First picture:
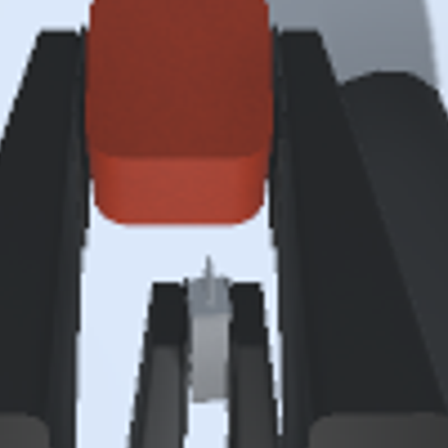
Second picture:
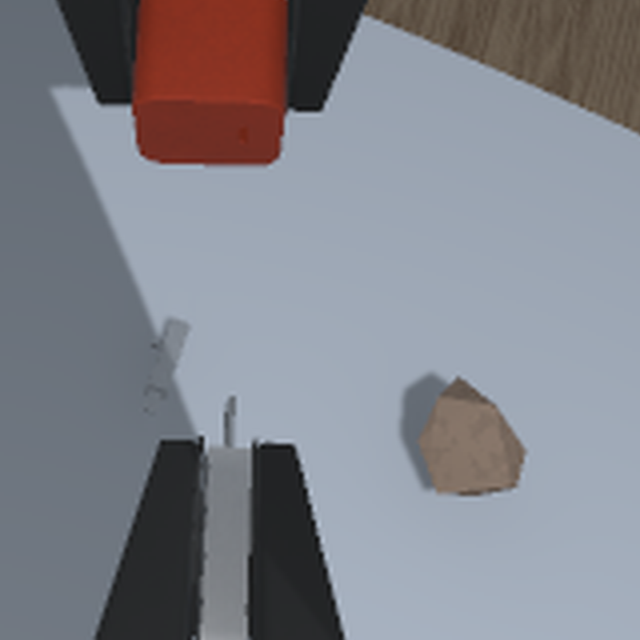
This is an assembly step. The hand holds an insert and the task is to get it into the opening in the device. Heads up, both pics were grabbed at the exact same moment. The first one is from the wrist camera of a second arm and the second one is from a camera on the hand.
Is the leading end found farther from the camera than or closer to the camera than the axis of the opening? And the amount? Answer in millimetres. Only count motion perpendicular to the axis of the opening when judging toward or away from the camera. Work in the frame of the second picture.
0.2 mm farther
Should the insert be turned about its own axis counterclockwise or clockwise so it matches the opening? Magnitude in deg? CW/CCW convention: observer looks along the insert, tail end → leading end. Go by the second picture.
Can't tell exactly from this view: somewhere between 4° clockwise and 27° counterclockwise. I'd look again from closer, or from another side.
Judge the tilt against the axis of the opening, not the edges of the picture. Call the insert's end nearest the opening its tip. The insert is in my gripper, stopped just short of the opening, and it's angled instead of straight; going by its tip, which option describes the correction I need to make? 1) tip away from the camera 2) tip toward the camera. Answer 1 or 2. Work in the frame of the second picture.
2
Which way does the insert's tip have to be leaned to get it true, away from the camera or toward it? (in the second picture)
Toward
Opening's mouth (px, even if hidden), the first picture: (218, 144)
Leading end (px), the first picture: (209, 267)
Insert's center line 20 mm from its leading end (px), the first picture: (207, 346)
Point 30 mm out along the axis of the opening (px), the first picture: (212, 254)
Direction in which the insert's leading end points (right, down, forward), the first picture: [0.00, -0.63, -0.78]
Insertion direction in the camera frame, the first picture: [0.00, -0.48, -0.88]
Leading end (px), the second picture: (230, 401)
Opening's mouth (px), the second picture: (242, 134)
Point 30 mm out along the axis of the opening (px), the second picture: (234, 363)
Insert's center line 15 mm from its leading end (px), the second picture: (225, 520)
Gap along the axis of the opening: 34.7 mm
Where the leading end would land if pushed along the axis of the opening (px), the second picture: (240, 135)
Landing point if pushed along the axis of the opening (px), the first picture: (215, 142)
